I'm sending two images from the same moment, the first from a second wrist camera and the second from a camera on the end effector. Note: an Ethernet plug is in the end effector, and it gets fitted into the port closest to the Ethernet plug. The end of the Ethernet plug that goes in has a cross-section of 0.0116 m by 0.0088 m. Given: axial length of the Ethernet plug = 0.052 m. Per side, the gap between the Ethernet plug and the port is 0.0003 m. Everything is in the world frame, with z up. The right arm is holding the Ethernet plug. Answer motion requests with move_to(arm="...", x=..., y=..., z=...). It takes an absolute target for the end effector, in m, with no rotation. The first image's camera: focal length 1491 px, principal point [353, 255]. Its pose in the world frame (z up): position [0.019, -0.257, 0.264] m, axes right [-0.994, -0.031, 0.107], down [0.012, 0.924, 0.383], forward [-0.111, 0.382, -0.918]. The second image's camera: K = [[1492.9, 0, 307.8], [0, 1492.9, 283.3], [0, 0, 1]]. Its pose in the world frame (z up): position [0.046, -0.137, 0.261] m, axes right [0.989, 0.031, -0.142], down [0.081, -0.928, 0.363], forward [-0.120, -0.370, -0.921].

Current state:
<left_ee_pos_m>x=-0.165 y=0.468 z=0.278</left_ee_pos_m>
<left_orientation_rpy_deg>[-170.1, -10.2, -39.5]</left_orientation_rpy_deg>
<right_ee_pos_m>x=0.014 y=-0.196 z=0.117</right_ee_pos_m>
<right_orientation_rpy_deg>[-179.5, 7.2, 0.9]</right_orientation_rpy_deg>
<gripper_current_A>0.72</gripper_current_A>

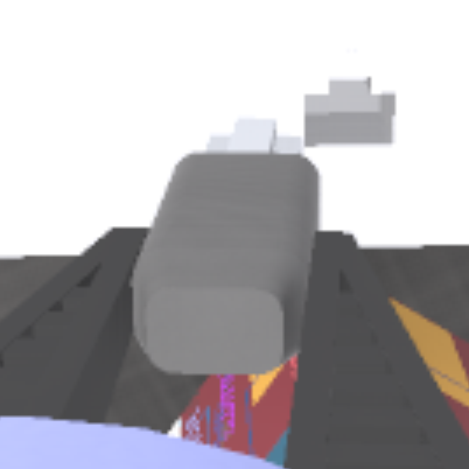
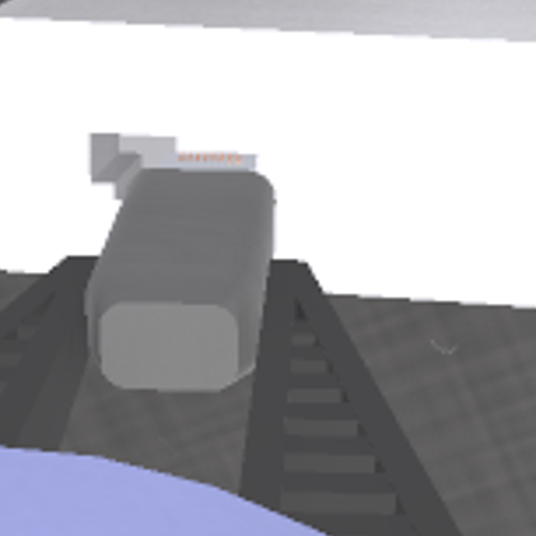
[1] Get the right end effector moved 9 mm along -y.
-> move_to(arm="right", x=0.014, y=-0.205, z=0.117)

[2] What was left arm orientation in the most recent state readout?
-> [-170.1, -10.2, -39.5]
